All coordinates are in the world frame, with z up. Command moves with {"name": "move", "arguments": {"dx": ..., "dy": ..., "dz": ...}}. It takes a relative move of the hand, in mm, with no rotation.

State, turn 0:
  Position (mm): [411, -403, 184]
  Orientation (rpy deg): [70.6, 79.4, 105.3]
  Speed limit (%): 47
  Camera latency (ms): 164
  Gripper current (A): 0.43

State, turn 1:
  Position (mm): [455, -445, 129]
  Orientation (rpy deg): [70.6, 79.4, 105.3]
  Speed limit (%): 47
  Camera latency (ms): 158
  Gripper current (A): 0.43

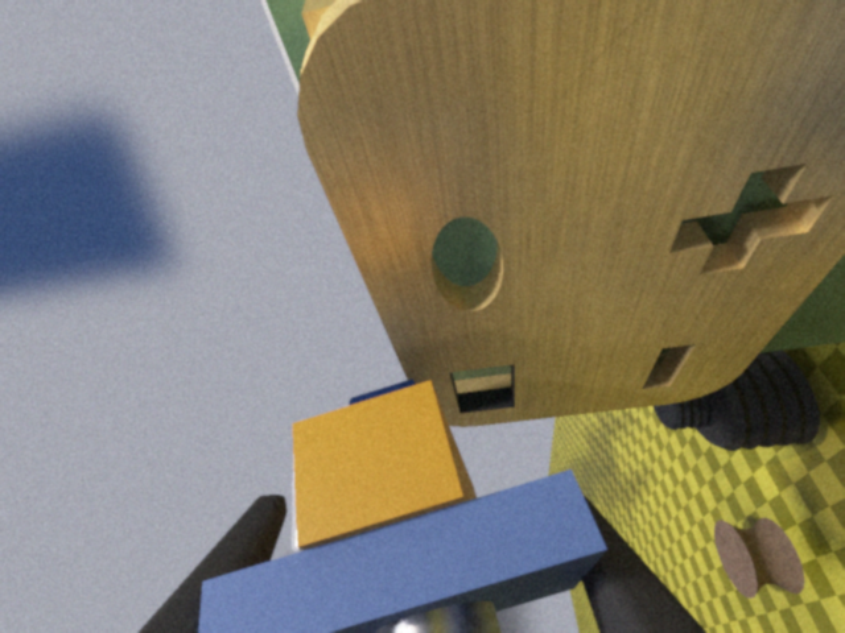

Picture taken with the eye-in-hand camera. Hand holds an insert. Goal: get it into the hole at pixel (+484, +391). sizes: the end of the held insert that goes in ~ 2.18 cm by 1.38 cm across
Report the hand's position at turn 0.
[411, -403, 184]
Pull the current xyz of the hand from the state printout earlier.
[455, -445, 129]
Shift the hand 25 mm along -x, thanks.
{"name": "move", "arguments": {"dx": -25, "dy": 0, "dz": 0}}
